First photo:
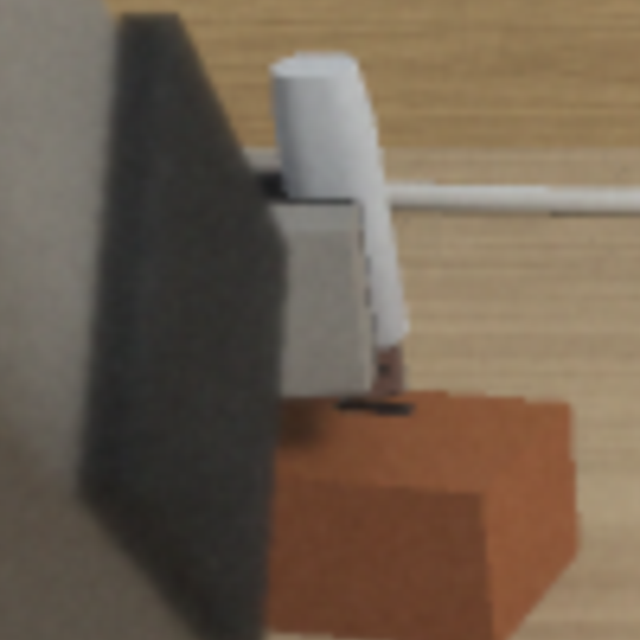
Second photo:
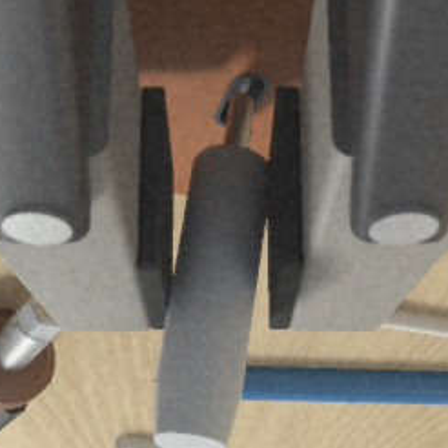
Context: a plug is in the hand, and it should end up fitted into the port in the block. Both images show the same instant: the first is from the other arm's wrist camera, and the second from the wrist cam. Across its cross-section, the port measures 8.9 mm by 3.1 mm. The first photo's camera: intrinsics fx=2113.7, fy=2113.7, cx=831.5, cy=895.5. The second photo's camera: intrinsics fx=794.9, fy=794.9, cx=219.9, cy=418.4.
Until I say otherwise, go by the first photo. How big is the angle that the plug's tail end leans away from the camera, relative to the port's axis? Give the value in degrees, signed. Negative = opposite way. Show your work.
If it were straight, the plug would be seen about 71° from end-on
It's seen about 64° from end-on
Its tail end leans 71 - 64 = 7° towards the camera, so its tip points away from the camera
Final answer: -7

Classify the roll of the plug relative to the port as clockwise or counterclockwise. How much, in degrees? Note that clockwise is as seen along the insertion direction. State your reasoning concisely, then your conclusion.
Across its tip, its midline runs from (336, 395) to (408, 390)
Matched to the port, that would run from (339, 390) to (406, 395)
So it's rolled about 17° counterclockwise
Final answer: 17° counterclockwise

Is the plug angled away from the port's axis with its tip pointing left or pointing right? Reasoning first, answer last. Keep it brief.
Tip at (372, 393)
30 mm back along its center line: (325, 132)
If it were straight, that would be at (342, 120)
The difference has a component of 17.4 px left
At about 9.62 px/mm, that's 17.4 / 9.62 = 1.8 mm
Its tail end leans asin(1.8 / 30) = 3° that way, so its tip points right
Final answer: Right
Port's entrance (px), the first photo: (374, 407)
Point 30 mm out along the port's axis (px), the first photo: (344, 136)
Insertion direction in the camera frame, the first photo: [-0.01, 0.85, 0.53]
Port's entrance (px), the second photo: (241, 101)
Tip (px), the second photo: (241, 115)
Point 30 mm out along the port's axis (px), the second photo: (242, 367)
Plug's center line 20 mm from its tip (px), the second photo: (215, 284)
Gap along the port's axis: 1.7 mm
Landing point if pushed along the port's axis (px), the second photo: (241, 101)
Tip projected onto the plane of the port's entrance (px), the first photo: (374, 407)
